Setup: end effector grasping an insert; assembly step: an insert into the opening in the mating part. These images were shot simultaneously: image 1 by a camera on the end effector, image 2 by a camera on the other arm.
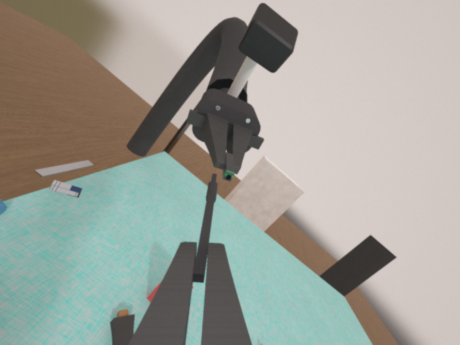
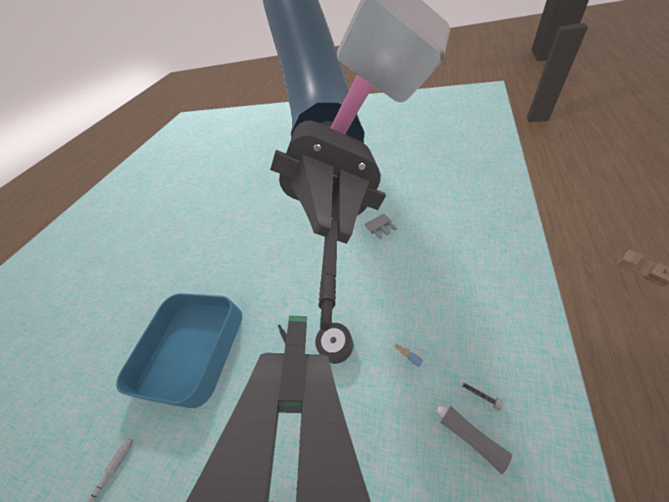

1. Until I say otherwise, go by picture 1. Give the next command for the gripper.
Tilt the insert's back end 3° right, pivoting on its tip. Twist it 16° clockwise, as seen from its back end. Shift the insert 10.1 mm right and 1.3 mm away from the camera. Then guide it straight in.
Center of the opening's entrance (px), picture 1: [228, 177]
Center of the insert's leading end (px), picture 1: [214, 175]
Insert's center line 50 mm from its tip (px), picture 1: [205, 236]
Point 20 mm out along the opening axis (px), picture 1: [229, 196]
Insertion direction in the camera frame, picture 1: [-0.03, -0.60, 0.80]
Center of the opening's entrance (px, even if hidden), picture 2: [297, 322]
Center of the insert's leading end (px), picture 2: [325, 326]
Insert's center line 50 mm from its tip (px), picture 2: [330, 245]
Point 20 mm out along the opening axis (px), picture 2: [301, 282]
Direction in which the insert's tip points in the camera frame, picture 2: [-0.02, 0.59, -0.81]
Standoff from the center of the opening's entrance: 0.3 mm
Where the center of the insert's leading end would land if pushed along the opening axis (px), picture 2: [325, 327]
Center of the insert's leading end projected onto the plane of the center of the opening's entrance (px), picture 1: [214, 175]
